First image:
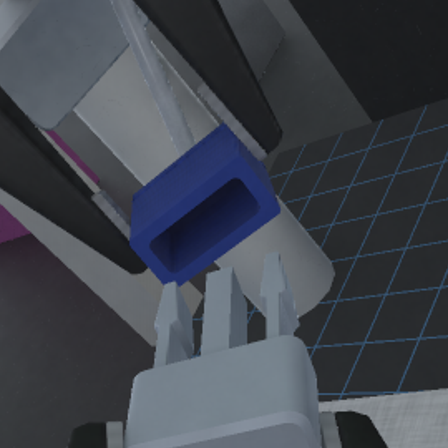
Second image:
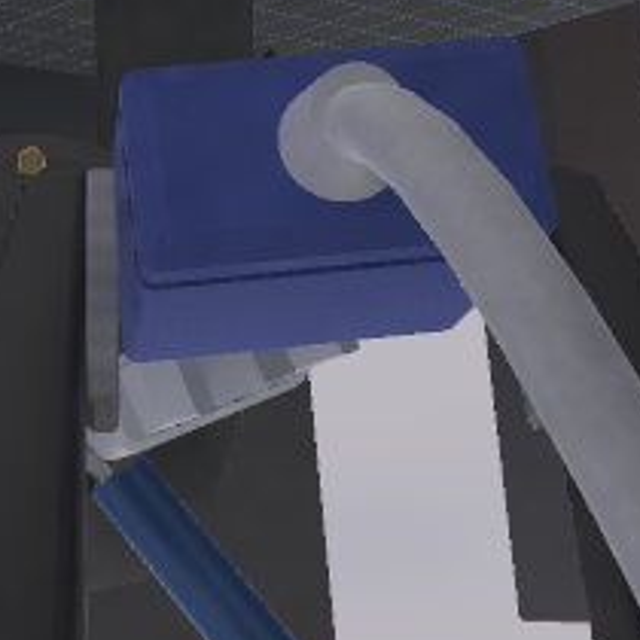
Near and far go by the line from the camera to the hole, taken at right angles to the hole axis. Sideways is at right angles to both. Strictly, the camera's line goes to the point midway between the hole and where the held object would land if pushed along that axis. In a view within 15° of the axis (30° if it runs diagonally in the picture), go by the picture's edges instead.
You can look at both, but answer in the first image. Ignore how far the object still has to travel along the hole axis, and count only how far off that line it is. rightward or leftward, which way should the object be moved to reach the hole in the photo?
leftward
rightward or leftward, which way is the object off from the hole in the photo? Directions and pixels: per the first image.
rightward
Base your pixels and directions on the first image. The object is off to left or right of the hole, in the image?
Right
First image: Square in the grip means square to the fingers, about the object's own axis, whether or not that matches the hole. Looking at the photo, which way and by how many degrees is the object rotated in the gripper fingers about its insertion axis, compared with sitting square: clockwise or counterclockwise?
counterclockwise, 22°
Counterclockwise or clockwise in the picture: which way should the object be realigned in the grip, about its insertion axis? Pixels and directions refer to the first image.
clockwise
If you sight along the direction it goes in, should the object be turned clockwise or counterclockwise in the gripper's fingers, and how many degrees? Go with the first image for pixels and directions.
Clockwise, 22 degrees
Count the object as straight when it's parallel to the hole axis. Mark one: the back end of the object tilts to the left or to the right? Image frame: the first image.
left
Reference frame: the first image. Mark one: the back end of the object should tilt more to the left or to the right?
right
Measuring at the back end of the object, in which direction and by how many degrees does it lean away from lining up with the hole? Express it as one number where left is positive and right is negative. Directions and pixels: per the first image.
+7°
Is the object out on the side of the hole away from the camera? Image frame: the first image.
No
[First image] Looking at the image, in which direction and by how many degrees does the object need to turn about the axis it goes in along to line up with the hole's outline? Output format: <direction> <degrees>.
counterclockwise 17
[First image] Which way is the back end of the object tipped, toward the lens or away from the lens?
Away from the lens
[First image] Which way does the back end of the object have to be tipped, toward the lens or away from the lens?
Toward the lens
